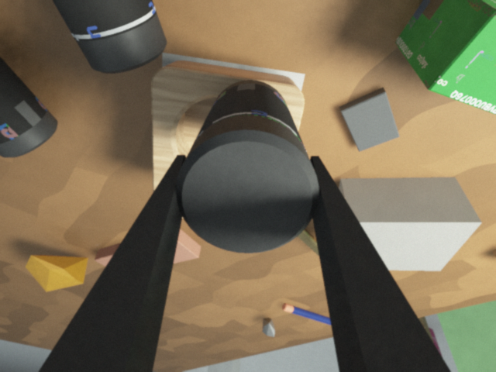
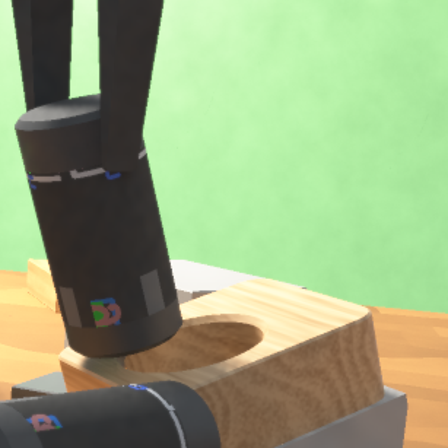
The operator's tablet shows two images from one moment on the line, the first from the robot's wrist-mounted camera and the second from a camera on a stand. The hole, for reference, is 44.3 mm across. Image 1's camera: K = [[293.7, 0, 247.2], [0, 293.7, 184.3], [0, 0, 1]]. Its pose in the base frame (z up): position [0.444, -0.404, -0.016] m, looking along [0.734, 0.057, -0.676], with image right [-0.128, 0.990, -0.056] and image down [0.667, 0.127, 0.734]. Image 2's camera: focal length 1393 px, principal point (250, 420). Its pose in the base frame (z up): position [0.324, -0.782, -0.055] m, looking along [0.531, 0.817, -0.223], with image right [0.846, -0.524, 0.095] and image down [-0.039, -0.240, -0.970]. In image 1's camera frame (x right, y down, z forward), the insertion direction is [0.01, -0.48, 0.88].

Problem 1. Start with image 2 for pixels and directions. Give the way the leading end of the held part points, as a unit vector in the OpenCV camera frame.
[0.18, 0.90, 0.39]
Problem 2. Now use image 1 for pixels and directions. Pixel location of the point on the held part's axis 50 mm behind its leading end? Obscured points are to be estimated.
(248, 164)
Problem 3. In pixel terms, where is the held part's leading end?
(250, 119)
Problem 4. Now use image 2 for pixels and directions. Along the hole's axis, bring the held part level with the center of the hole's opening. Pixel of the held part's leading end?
(130, 349)
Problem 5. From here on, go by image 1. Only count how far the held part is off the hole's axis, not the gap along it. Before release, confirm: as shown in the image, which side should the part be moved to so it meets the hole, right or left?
Left
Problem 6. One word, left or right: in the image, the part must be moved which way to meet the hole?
left
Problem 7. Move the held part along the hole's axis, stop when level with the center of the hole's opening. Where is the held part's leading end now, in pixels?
(250, 117)
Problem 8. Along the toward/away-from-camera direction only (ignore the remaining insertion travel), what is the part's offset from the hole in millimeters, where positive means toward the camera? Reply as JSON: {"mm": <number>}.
{"mm": 15.8}
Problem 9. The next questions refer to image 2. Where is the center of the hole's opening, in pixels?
(192, 342)
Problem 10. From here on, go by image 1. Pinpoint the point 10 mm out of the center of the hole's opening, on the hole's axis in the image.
(217, 151)
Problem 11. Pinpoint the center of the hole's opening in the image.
(219, 143)
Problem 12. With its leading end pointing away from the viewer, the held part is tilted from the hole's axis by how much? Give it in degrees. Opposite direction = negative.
0
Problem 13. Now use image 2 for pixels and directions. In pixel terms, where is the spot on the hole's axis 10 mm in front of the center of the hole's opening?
(186, 312)
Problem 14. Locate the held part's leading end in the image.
(127, 338)
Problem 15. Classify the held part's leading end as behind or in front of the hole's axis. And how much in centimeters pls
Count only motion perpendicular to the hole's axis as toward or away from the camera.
behind, 0.60 cm
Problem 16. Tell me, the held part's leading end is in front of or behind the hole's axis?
behind
